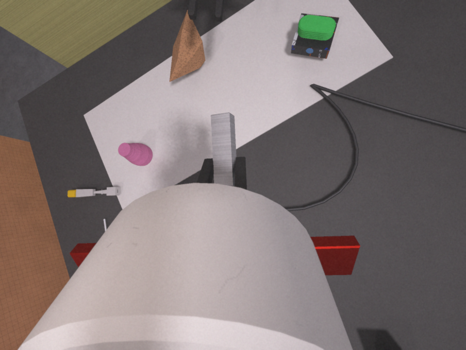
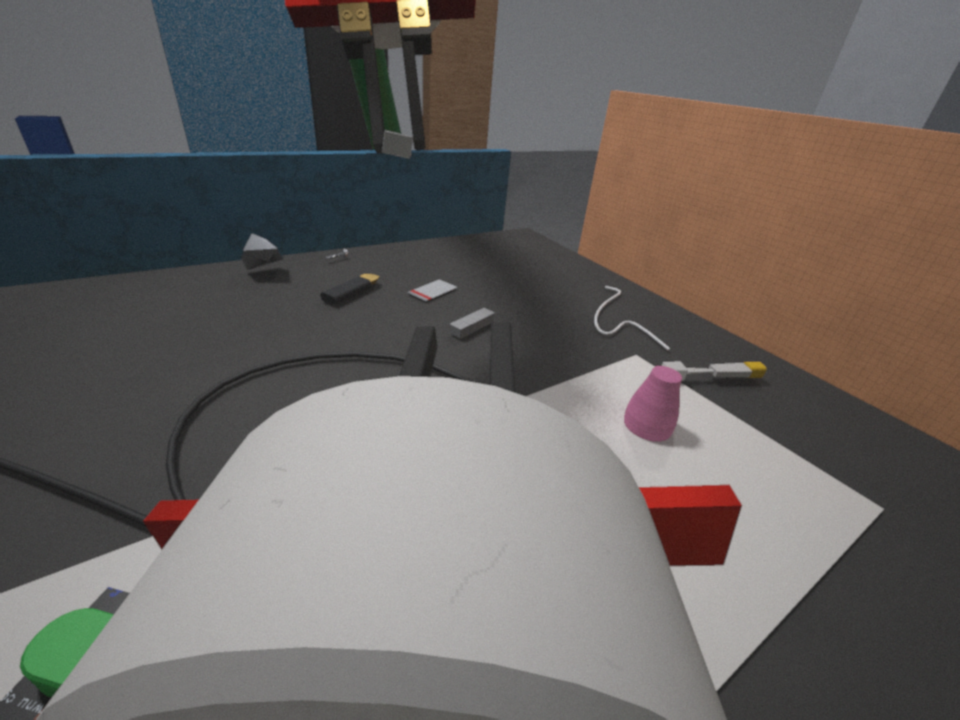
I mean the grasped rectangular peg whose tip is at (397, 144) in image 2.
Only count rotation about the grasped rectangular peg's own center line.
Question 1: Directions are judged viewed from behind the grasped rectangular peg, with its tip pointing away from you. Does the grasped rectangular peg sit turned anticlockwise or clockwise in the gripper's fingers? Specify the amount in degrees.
16 deg anticlockwise

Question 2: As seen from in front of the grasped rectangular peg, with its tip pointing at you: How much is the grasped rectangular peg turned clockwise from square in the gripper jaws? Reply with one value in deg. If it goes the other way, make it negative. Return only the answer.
+16

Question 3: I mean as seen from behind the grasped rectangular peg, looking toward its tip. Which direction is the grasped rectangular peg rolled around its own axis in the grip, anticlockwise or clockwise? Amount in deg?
16 deg anticlockwise

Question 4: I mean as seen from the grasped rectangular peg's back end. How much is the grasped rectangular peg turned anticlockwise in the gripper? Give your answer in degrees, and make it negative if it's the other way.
+16
